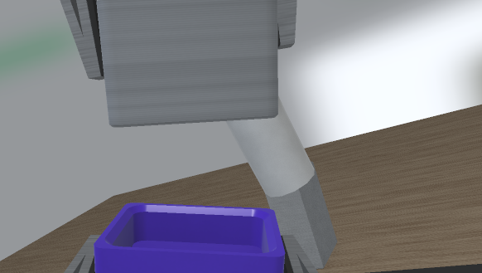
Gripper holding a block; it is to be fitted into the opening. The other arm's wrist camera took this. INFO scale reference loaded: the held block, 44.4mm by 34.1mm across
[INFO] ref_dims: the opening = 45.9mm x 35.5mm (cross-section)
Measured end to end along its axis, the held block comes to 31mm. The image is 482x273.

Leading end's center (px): (191, 117)
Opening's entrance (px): (194, 225)
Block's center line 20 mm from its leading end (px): (187, 44)
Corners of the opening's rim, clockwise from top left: (135, 205), (263, 211), (270, 251), (108, 243)
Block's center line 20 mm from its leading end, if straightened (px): (192, 44)
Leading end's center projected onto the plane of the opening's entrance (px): (190, 228)
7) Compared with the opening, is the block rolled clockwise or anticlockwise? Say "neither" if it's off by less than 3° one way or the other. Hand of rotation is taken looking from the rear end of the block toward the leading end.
Anticlockwise
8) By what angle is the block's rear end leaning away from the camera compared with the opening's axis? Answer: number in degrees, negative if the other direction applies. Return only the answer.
+1
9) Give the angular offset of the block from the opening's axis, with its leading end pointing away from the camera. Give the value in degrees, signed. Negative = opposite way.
-1
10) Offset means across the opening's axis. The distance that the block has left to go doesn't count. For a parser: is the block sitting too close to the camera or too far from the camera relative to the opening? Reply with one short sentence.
It is too close to the camera.
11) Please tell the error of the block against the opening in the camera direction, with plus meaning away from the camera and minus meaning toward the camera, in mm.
-2.4 mm
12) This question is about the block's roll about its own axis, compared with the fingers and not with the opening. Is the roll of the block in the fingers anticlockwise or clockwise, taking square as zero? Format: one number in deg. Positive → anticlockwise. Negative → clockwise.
+9
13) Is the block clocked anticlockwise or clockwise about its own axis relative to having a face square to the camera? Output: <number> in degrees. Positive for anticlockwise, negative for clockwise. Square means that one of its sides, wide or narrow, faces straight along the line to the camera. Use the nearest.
+3
